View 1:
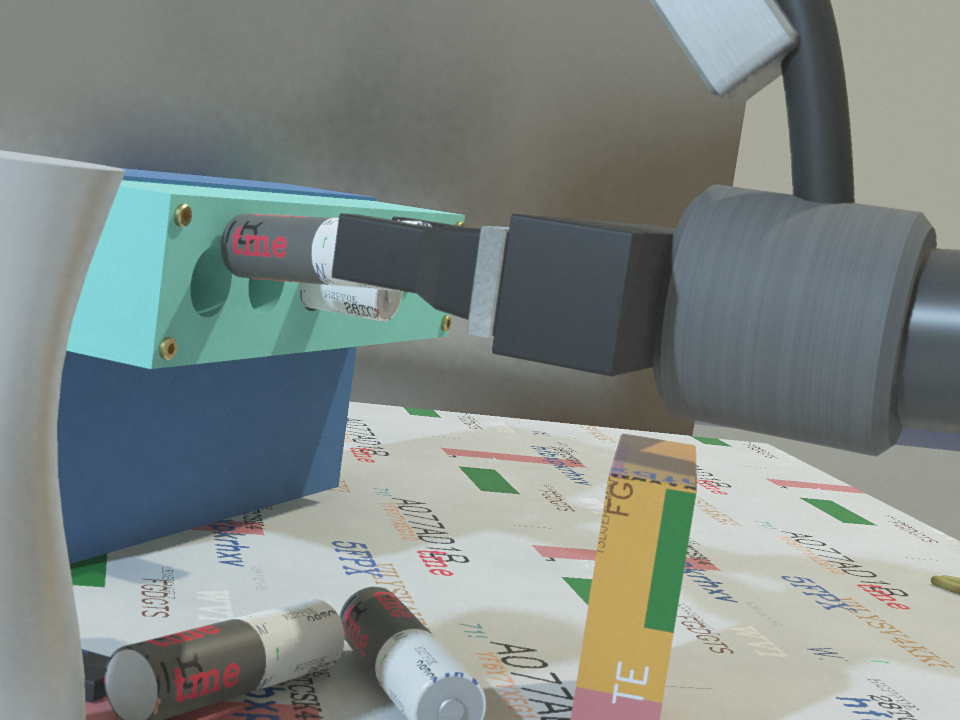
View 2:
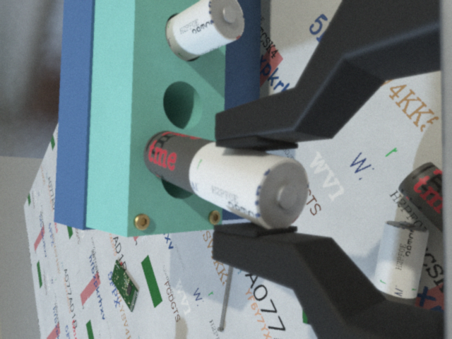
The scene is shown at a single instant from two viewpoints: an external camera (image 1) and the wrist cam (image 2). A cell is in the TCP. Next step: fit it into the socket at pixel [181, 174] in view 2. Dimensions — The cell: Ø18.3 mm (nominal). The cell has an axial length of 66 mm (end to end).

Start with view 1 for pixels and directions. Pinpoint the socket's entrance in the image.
(211,281)
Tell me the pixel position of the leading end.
(243,245)
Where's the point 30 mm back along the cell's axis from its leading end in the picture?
(321,250)
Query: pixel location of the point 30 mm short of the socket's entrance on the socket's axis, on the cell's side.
(302,299)
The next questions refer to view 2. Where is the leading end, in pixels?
(165,153)
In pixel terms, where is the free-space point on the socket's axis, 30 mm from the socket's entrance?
(230,173)
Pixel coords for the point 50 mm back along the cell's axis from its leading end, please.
(245,181)
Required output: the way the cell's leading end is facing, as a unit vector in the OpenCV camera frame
[-0.58, -0.19, 0.79]
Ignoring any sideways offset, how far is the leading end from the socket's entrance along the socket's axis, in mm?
4.0 mm
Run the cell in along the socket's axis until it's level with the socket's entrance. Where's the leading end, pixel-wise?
(159,154)
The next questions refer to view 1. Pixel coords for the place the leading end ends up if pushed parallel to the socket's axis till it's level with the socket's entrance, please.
(231,243)
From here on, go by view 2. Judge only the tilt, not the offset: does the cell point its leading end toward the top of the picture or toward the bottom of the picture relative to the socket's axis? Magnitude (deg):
Up, 12°
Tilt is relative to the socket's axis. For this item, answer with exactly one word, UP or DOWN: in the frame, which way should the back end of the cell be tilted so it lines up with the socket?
UP
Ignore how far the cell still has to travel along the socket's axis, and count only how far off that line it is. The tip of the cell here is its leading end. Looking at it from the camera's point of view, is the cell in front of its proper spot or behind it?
front
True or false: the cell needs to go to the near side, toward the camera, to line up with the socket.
False
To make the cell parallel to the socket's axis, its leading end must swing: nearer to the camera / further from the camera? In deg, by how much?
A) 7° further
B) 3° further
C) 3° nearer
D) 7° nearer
D
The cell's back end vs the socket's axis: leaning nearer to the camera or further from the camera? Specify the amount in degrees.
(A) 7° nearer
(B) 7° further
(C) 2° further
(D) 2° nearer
A
